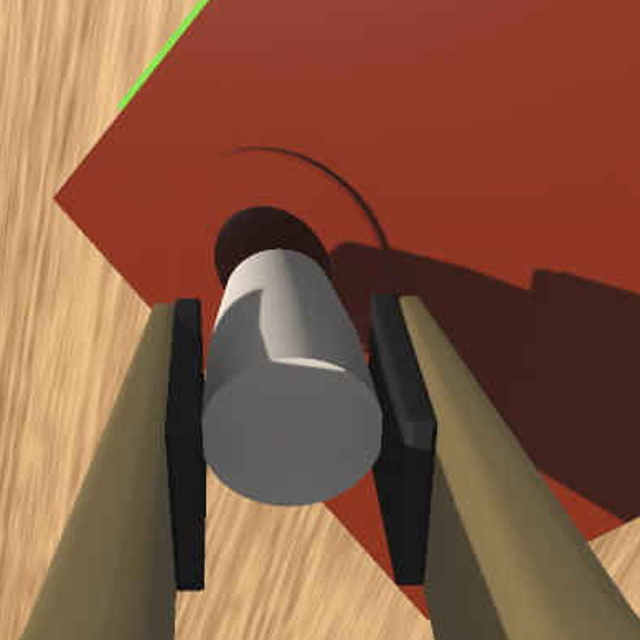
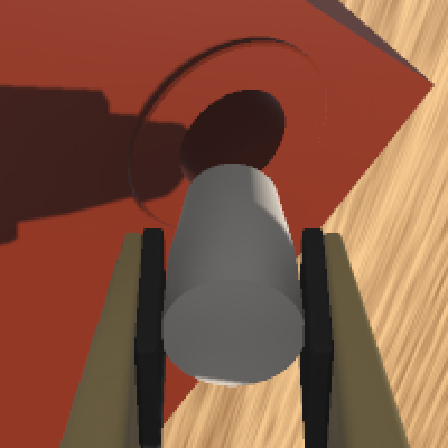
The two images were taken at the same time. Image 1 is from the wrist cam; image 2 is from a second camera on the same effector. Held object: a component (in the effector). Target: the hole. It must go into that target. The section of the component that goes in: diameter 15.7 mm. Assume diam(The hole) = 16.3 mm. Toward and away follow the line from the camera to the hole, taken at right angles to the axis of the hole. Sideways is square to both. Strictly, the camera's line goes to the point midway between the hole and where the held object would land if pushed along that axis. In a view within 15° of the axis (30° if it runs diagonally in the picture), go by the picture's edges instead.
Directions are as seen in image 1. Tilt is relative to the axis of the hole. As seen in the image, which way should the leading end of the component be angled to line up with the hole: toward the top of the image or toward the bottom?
bottom
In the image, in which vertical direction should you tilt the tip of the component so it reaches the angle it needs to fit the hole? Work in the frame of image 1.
Down
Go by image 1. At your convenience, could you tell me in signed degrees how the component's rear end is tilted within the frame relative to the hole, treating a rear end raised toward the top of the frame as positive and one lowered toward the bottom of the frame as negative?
-23°
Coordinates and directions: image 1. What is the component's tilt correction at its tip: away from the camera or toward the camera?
The tip needs 18° toward the camera.
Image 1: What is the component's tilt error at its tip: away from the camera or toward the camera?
The tip is off by 18° away from the camera.
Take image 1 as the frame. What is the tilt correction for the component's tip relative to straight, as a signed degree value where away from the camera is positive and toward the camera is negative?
-18°
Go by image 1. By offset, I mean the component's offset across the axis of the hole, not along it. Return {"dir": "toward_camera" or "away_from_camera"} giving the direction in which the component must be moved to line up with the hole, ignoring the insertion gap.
{"dir": "away_from_camera"}
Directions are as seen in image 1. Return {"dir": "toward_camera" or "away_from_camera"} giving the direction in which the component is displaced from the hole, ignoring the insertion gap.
{"dir": "toward_camera"}
